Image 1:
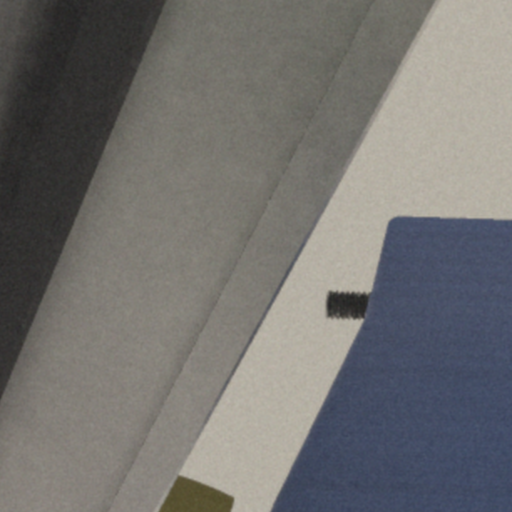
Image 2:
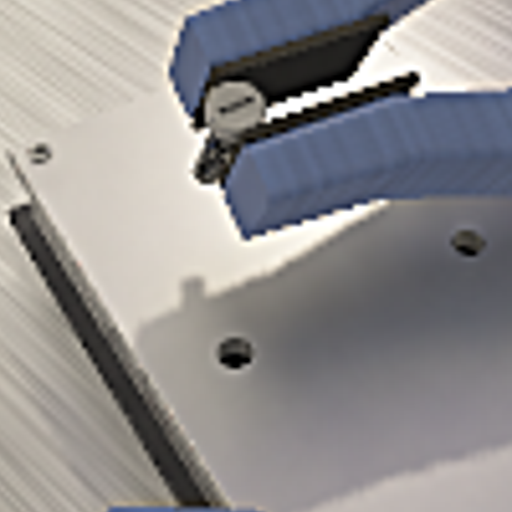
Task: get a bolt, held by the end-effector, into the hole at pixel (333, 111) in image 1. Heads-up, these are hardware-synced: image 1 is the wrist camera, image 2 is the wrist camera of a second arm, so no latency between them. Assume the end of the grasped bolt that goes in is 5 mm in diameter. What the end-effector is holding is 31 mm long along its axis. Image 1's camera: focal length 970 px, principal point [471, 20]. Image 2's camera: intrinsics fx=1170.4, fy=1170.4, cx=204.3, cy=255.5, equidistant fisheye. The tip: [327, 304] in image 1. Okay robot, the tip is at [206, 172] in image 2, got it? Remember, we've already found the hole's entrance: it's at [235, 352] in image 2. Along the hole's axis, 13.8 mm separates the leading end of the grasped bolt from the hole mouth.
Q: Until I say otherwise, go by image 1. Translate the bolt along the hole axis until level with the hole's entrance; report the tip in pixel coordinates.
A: [252, 270]
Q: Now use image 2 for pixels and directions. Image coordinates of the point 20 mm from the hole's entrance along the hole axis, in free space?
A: [233, 279]
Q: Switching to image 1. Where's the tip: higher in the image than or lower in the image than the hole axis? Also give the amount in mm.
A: 28.9 mm lower
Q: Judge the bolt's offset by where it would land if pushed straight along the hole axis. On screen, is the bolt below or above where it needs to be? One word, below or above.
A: below
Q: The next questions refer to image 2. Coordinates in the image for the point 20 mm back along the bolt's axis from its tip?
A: [225, 131]
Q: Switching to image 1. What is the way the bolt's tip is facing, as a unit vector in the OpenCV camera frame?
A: [-1.00, -0.02, 0.03]
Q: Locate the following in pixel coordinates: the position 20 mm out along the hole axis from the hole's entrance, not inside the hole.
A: [441, 163]
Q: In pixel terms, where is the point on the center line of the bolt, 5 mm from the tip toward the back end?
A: [357, 305]
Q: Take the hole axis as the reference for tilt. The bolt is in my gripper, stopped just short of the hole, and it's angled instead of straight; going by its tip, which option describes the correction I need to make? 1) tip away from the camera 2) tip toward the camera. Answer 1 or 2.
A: 2
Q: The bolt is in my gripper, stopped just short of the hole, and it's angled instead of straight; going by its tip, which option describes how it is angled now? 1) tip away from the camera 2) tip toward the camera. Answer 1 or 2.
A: 1
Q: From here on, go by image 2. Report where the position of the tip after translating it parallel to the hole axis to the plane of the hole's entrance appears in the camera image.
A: [208, 224]
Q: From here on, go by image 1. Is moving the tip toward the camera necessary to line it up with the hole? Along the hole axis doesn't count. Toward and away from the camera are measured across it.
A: Yes
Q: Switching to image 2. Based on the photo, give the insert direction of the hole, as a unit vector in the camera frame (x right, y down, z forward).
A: [0.03, 0.65, 0.76]
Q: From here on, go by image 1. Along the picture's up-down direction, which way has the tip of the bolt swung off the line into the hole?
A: Downward
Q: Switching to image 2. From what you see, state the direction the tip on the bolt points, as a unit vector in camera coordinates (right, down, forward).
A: [-0.16, 0.27, 0.95]
